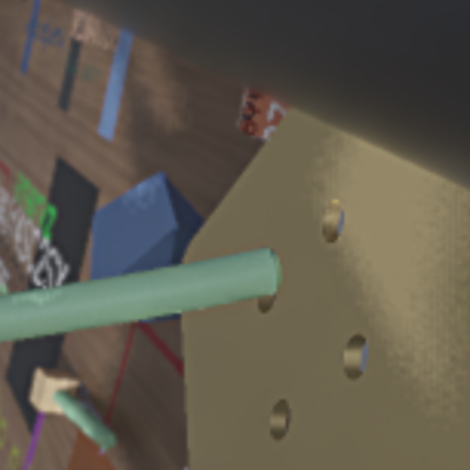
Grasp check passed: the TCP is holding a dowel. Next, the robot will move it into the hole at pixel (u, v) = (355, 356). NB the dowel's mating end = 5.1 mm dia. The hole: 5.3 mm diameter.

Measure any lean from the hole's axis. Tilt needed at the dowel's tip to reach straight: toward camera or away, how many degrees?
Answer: Away, 16.5°
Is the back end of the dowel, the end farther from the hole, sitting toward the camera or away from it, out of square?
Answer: Away from it
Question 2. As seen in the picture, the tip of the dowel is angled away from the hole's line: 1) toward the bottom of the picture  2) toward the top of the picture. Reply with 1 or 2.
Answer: 2
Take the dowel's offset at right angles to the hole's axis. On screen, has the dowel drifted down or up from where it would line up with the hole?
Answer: Up
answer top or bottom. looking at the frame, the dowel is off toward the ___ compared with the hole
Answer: top
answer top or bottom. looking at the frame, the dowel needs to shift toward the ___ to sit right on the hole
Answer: bottom
